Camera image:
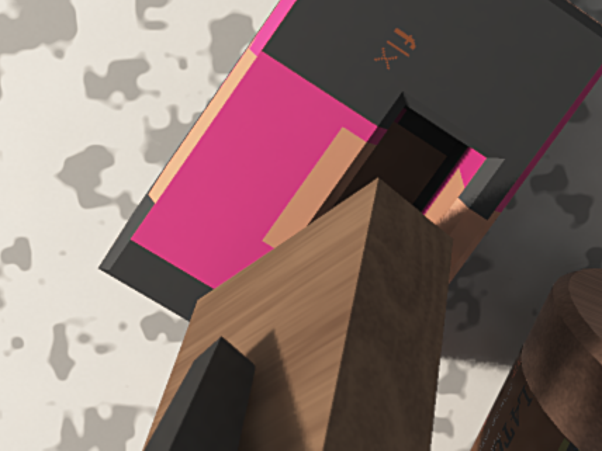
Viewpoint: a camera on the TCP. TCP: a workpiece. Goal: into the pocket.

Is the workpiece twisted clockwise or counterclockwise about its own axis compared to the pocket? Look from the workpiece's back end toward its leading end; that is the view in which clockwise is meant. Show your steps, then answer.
Across its leading end, its midline runs from [283, 241] to [357, 297]
Matched to the pocket, that would run from [277, 247] to [363, 292]
So it's rolled about 12° clockwise
Answer: clockwise
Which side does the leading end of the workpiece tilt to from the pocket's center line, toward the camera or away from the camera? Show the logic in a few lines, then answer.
Leading end at [320, 270]
20 mm back along its center line: [293, 382]
If it were straight, that would be at [314, 333]
The difference has a component of 56.6 px away from the camera
At about 6.97 px/mm, that's 56.6 / 6.97 = 8.1 mm
Its back end leans asin(8.1 / 20) = 24° that way, so its leading end points toward the camera
Answer: toward
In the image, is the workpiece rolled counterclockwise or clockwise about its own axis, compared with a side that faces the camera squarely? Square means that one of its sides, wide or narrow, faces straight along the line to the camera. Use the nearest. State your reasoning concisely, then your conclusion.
Across its leading end, its midline runs from [283, 241] to [357, 297]
Square to the camera, that would run from [270, 258] to [370, 281]
So it's rolled about 33° clockwise
Answer: clockwise
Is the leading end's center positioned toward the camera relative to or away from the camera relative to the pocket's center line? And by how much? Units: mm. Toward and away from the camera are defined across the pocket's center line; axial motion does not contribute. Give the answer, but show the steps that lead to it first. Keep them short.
Leading end at [320, 270], pocket at [373, 237]
Gap along the axis ≈ 9.3 mm
Pushed straight in, it lands at [323, 246]
Its miss has a component of 9.5 px away from the camera
Scale that way ≈ 5.9 px/mm
Offset = 9.5 / 5.9 = 1.6 mm
Answer: 1.6 mm away
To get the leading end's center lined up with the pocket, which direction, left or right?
right
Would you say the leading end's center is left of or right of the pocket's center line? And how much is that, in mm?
7.9 mm left
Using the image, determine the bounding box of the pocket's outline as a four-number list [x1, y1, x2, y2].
[259, 107, 487, 362]
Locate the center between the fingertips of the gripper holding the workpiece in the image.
[294, 417]
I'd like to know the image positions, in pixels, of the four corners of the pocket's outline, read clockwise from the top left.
[406, 107], [487, 161], [342, 362], [259, 313]
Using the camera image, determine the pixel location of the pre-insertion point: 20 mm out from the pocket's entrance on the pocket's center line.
[374, 291]
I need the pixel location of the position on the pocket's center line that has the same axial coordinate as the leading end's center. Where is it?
[373, 261]
